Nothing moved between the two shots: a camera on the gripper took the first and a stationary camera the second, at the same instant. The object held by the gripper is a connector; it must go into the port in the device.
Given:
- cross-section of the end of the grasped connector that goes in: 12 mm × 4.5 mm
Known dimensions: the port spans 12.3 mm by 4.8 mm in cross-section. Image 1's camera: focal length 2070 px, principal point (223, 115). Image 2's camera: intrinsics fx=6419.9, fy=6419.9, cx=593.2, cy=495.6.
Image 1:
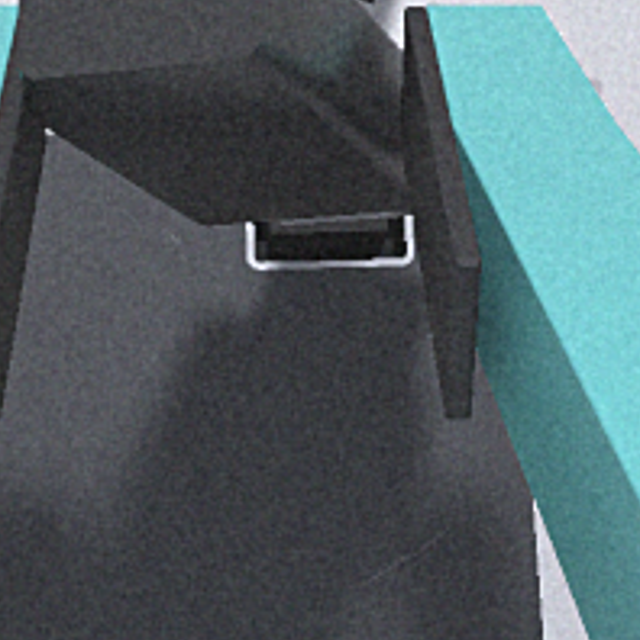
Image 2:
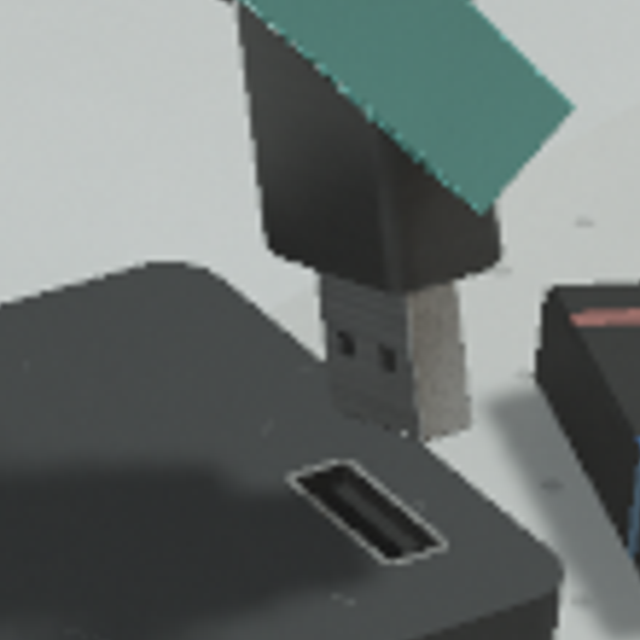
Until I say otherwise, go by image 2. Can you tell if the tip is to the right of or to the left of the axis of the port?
Right
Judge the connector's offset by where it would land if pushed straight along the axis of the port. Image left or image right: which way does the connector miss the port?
Image right
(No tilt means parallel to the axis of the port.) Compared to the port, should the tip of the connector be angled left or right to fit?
Left.
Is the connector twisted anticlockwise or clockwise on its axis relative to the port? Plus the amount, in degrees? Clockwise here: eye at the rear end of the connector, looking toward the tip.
2 degrees clockwise
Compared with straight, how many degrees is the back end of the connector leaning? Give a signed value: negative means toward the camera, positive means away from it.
+14°
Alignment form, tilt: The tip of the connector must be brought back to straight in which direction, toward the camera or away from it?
The tip must be brought back 14° away from the camera.
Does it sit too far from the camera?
No.
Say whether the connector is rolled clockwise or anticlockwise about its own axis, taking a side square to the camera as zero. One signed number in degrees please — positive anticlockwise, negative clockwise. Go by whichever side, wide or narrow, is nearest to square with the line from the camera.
+32
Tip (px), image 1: (354, 191)
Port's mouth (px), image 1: (329, 232)
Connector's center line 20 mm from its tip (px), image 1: (279, 126)
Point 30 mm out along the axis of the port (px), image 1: (351, 122)
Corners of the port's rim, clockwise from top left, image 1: (252, 205), (404, 201), (407, 258), (254, 263)
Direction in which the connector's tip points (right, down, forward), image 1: [0.32, 0.26, 0.91]
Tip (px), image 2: (402, 419)
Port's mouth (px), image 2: (367, 511)
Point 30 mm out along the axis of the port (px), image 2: (406, 153)
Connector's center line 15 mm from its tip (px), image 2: (378, 219)
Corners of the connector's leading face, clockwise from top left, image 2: (330, 411), (382, 395), (475, 428), (423, 444)
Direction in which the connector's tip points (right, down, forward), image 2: [0.10, 0.94, 0.32]
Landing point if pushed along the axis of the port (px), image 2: (391, 519)
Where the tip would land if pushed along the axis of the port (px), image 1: (348, 219)
